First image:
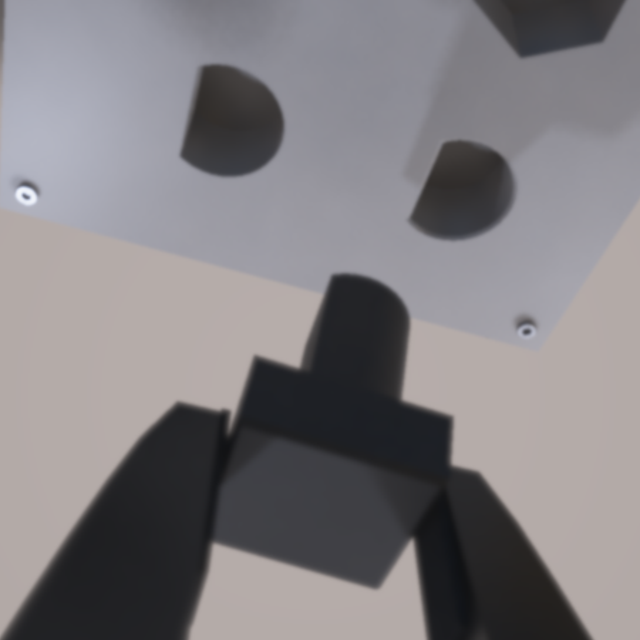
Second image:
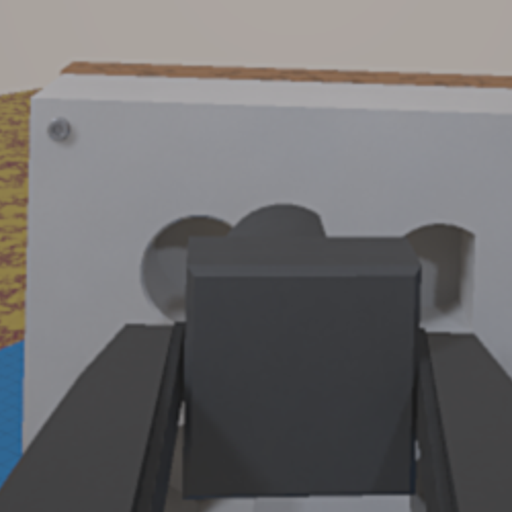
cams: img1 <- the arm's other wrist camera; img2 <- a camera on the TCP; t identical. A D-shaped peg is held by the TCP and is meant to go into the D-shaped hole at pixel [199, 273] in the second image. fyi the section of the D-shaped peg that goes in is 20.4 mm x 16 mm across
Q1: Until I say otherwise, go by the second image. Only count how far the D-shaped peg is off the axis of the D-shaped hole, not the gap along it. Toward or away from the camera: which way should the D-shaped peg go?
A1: Away from the camera

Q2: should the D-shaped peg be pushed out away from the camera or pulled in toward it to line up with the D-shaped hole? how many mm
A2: pushed out away from the camera, 14.2 mm

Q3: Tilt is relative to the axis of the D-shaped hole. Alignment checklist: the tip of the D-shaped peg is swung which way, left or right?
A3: left

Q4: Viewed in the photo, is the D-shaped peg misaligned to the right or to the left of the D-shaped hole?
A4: Right

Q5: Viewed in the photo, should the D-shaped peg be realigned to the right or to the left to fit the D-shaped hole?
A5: Left
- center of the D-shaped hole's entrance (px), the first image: (456, 192)
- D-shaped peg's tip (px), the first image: (350, 321)
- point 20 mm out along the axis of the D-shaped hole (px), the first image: (461, 258)
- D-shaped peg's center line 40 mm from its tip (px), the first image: (315, 507)
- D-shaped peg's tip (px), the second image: (282, 267)
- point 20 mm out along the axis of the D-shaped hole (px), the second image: (187, 315)
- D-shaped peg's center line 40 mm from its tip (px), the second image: (302, 380)
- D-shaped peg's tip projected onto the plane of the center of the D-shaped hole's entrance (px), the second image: (285, 213)
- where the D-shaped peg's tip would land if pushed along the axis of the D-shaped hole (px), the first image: (356, 220)
